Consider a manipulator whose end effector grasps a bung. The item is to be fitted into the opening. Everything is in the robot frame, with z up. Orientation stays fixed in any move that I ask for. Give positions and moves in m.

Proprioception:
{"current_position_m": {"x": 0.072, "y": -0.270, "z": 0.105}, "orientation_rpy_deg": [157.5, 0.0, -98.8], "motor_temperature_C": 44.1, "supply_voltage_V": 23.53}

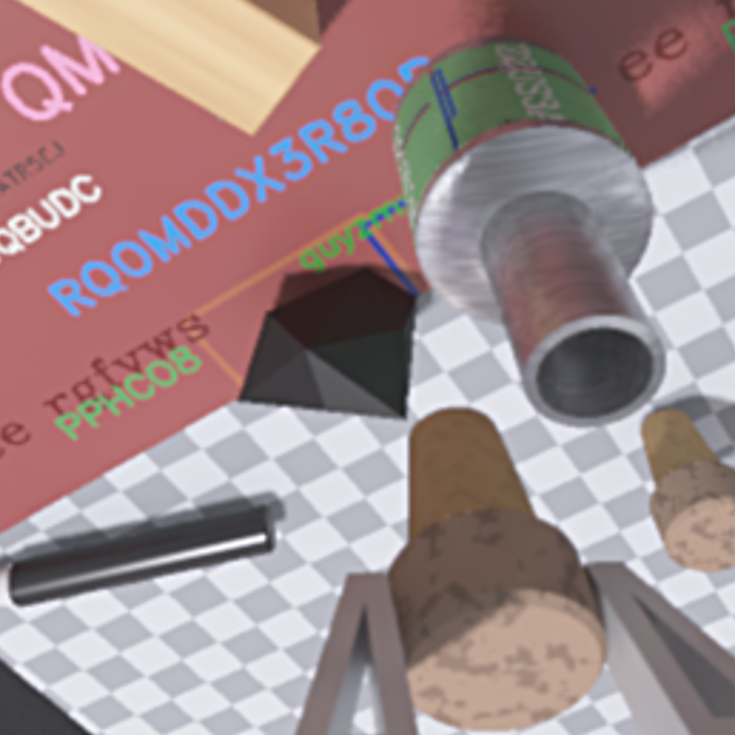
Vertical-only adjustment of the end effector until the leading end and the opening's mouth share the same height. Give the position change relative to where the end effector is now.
{"x": 0.000, "y": 0.000, "z": -0.008}

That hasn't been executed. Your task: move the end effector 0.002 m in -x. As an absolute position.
{"x": 0.070, "y": -0.270, "z": 0.105}
